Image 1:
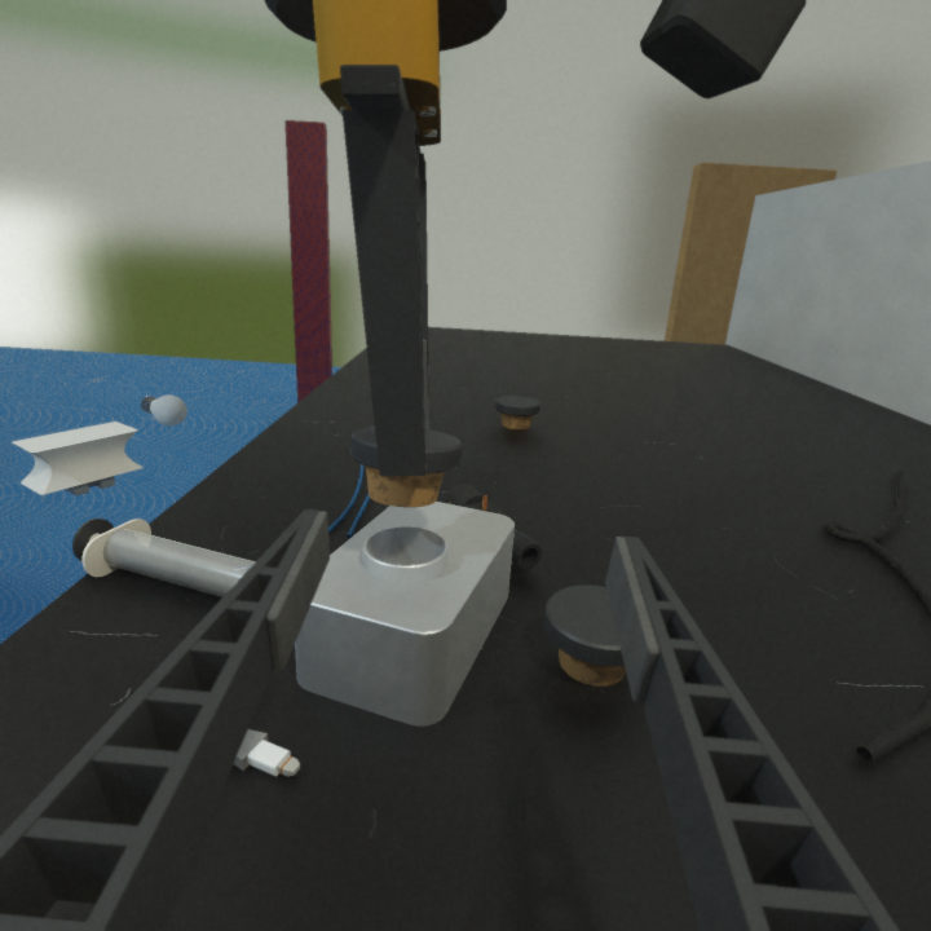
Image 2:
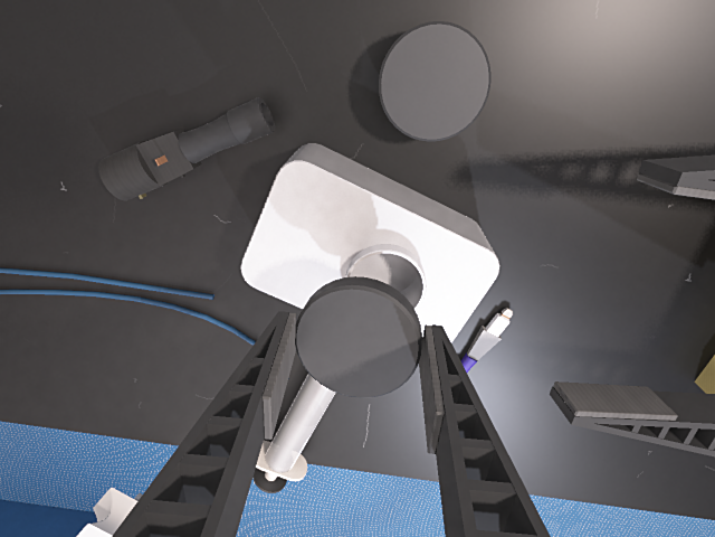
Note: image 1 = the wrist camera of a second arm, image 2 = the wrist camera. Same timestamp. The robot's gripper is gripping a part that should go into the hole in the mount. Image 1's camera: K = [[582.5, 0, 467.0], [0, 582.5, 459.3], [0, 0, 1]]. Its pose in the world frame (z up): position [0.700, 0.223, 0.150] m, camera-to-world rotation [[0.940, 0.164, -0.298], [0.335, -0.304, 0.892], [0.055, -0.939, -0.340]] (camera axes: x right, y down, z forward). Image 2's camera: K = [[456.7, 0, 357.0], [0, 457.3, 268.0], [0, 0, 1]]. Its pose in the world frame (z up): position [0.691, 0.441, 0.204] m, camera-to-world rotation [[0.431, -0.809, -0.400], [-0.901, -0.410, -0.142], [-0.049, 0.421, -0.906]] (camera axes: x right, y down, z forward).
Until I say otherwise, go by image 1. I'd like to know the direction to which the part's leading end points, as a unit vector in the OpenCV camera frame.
[-0.10, 0.97, 0.23]

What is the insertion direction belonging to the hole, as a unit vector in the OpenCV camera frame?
[-0.06, 0.94, 0.34]

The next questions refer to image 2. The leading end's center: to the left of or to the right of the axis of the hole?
Left

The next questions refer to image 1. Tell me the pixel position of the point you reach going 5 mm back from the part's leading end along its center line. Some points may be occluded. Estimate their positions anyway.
(404, 483)

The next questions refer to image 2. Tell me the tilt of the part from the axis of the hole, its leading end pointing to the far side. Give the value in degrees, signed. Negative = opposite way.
3

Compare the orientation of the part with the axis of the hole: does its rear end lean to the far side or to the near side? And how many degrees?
Near side, 3°

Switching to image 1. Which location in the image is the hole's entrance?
(406, 544)

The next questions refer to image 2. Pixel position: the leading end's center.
(366, 312)

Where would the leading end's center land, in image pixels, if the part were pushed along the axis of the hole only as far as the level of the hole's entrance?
(367, 291)

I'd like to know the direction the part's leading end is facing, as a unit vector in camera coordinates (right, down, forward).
[0.15, -0.36, 0.92]

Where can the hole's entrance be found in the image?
(385, 288)

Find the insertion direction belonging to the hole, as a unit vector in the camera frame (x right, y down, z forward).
[0.05, -0.42, 0.91]

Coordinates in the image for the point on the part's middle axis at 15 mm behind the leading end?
(360, 333)

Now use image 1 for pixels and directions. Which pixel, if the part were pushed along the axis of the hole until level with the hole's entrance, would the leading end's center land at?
(402, 536)

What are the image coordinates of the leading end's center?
(403, 496)

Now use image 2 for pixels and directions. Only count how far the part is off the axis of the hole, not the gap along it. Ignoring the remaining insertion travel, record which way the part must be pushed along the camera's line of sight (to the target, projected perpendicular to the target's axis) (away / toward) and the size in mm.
Toward, 1.6 mm

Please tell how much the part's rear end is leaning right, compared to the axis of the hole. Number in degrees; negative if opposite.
-6

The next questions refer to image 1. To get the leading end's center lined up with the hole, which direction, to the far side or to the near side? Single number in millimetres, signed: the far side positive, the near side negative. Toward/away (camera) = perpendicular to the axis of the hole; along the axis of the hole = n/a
-7.0

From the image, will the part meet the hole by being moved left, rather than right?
No

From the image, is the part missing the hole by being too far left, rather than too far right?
Yes

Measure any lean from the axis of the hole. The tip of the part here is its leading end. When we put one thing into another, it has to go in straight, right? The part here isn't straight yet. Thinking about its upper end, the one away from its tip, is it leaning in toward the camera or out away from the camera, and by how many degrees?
Out away from the camera, 6 degrees.

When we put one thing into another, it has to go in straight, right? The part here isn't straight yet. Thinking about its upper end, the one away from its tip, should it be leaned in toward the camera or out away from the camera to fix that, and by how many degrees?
In toward the camera, 6 degrees.

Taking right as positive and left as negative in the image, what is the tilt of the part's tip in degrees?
-3°

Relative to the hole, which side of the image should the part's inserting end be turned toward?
Right
